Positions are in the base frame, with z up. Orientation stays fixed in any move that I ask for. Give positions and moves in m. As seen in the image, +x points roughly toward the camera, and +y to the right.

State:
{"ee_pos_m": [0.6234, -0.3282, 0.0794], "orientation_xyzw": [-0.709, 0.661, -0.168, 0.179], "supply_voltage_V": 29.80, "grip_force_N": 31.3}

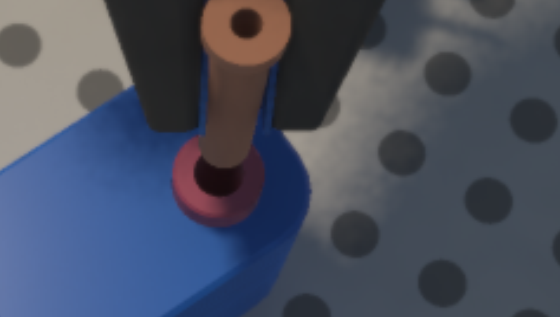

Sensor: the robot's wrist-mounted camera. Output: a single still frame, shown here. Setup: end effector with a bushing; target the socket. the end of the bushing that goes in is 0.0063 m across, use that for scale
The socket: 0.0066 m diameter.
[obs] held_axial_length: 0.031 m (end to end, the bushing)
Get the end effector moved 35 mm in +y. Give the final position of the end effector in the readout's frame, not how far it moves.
[0.6234, -0.2932, 0.0794]
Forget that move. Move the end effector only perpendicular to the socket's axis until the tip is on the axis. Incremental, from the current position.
[0.0000, 0.0000, 0.0000]
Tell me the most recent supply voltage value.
29.80 V
